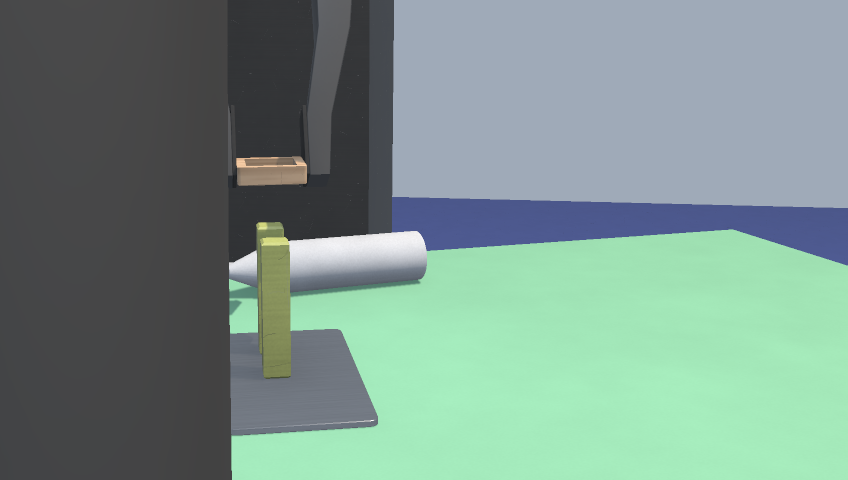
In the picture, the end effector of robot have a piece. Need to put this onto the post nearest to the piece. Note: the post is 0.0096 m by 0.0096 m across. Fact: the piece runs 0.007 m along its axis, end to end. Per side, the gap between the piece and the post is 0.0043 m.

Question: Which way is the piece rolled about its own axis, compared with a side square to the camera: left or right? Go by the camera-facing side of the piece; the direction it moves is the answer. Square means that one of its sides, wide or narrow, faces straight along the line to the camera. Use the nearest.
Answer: right
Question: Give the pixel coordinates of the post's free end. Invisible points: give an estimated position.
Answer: (269, 224)
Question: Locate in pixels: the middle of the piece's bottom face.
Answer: (270, 179)
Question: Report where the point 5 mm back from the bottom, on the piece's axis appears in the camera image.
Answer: (270, 166)
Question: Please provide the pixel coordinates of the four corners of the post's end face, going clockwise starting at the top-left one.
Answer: (258, 222), (279, 222), (281, 226), (259, 226)
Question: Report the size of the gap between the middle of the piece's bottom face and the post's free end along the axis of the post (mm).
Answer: 16.9 mm
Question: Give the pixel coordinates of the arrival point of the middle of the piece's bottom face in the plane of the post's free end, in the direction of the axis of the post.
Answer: (271, 224)
